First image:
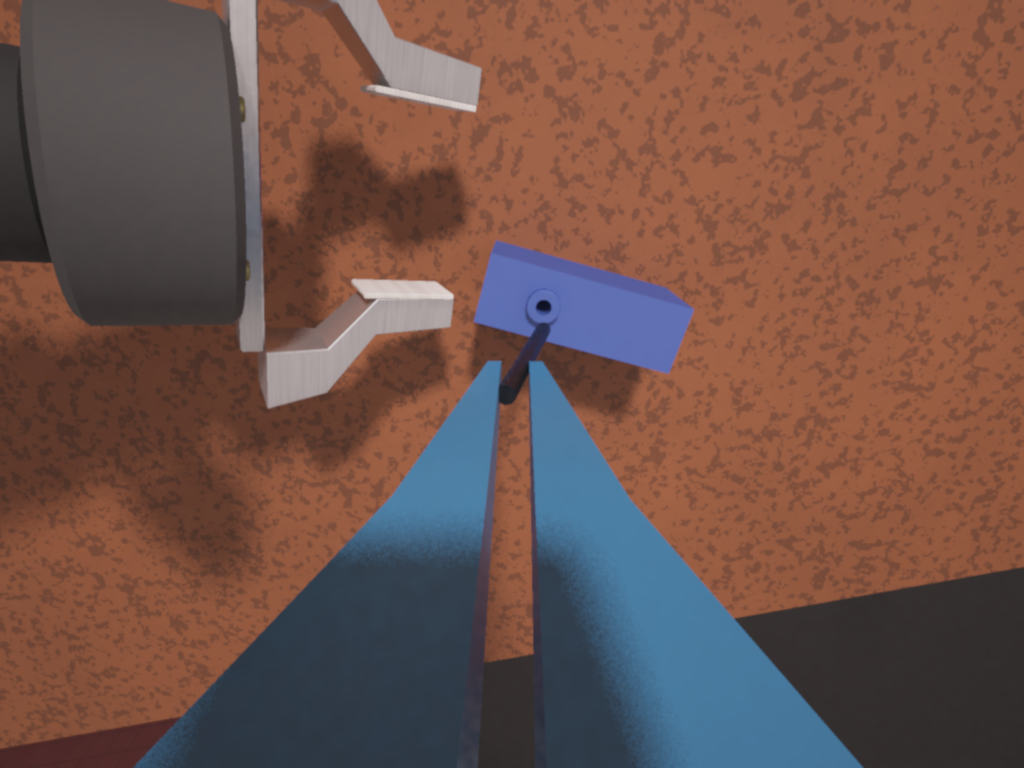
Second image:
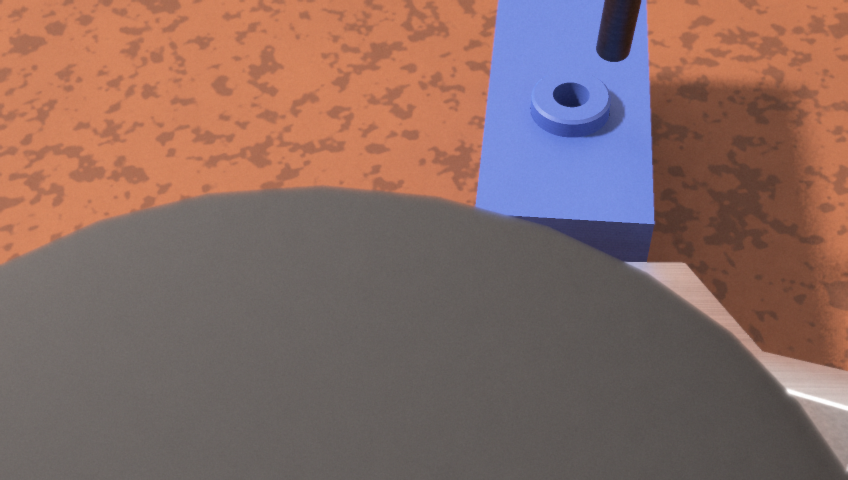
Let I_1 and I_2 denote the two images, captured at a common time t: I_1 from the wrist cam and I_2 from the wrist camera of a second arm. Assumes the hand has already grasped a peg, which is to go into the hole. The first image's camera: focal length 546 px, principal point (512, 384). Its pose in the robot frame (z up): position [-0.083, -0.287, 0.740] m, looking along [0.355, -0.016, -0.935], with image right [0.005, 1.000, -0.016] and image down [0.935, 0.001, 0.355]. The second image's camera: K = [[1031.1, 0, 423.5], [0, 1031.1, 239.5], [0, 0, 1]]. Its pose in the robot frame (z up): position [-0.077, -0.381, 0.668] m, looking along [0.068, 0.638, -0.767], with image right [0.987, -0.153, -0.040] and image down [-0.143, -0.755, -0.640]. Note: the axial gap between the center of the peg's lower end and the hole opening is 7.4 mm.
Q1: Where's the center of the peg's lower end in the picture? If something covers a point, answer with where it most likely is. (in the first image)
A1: (543, 329)

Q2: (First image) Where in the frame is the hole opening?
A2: (543, 307)

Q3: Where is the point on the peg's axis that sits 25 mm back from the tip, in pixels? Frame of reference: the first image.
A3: (529, 352)

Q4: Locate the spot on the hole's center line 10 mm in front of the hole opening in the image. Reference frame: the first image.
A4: (545, 315)

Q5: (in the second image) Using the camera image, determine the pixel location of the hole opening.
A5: (571, 94)

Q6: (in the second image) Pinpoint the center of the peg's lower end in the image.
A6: (613, 48)

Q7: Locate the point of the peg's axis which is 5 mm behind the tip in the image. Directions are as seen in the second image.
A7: (618, 22)

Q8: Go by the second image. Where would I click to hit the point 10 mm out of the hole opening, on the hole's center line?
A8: (576, 36)

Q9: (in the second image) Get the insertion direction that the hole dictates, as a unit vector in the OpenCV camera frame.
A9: [0.04, 0.64, 0.77]

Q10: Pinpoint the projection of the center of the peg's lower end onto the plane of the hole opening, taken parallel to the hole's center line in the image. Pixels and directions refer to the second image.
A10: (607, 91)

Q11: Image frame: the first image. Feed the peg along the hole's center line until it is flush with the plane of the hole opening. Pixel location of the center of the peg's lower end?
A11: (542, 323)

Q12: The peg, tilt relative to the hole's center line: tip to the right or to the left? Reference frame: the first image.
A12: right

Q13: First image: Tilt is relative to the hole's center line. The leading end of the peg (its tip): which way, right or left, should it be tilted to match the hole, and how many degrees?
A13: Left, 10°

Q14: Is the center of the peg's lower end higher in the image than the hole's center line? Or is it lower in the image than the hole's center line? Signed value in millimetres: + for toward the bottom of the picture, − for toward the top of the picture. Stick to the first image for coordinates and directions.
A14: 5.0

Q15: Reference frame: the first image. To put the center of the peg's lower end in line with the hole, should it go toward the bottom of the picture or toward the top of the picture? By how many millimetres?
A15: 5.0 mm up

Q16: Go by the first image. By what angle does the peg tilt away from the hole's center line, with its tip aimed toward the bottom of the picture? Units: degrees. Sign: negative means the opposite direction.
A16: 1

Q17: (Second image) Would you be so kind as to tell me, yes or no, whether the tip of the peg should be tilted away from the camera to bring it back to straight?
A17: No

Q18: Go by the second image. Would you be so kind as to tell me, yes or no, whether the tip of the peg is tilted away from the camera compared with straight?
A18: Yes
